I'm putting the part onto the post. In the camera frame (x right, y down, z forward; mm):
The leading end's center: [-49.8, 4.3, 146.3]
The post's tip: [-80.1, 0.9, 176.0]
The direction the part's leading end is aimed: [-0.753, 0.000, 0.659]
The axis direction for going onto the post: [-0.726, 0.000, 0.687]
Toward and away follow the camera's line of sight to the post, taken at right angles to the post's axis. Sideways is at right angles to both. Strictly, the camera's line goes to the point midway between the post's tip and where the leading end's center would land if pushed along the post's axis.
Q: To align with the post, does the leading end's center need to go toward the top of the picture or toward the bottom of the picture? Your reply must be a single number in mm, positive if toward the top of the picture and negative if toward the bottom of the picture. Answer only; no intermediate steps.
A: +3.4
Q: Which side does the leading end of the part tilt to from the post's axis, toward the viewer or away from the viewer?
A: Toward
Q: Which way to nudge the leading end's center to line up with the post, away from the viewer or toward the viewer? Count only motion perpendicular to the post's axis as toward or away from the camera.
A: Away
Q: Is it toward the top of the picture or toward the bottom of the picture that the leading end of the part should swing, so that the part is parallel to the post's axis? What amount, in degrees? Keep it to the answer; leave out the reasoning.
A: 0 degrees
